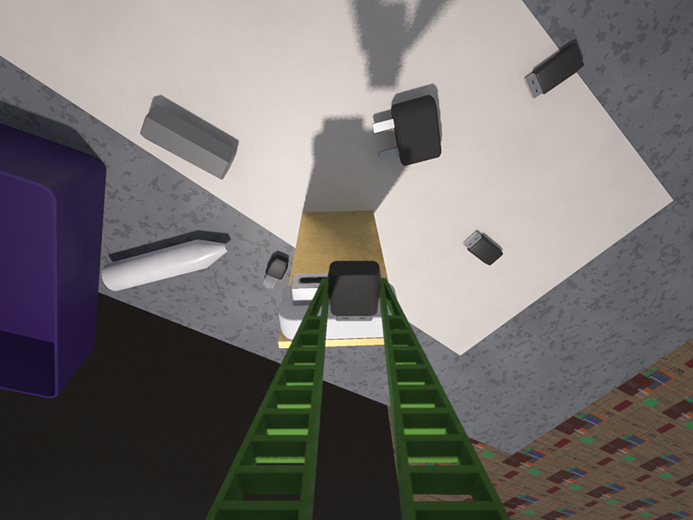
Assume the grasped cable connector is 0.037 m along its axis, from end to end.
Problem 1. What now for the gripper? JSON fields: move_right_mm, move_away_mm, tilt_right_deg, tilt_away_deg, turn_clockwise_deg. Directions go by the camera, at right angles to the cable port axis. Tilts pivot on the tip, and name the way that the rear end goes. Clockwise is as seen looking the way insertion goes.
{"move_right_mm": -17.4, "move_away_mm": 35.1, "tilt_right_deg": 1, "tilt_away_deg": 21, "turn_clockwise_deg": -2}
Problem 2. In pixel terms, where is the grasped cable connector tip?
(353, 316)
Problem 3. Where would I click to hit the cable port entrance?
(315, 280)
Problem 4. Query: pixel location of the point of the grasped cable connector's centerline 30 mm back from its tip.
(354, 279)
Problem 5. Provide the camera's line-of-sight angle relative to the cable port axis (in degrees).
54.6 deg
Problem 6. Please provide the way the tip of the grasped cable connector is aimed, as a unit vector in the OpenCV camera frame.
[0.01, 0.60, 0.80]
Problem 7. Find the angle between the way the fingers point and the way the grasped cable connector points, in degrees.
69.7 deg
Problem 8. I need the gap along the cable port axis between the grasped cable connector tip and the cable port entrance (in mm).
4 mm
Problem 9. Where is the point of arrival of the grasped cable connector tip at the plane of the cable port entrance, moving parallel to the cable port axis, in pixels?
(353, 323)
